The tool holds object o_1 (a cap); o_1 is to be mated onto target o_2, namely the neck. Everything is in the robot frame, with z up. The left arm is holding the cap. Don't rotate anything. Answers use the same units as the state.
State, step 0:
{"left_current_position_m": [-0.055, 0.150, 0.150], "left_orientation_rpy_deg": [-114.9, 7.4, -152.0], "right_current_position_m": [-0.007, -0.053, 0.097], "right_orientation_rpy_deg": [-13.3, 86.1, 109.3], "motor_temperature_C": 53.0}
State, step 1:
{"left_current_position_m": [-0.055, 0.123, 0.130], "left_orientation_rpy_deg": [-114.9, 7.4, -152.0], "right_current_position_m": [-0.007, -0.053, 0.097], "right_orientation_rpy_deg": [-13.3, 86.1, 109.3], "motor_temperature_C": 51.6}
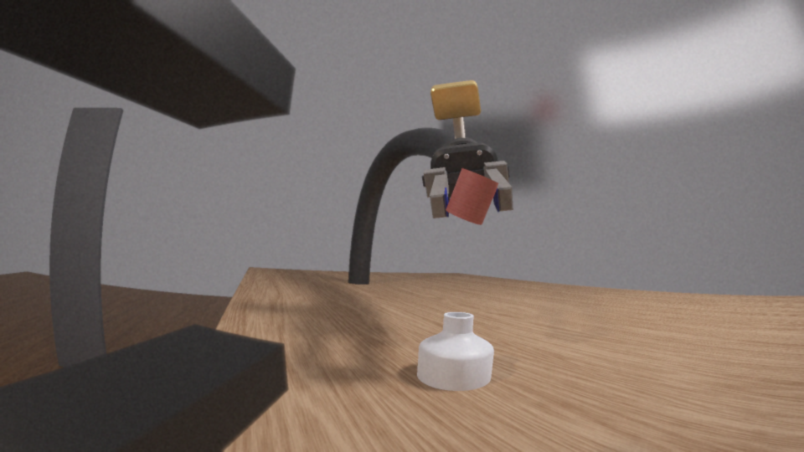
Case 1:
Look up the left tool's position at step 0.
[-0.055, 0.150, 0.150]
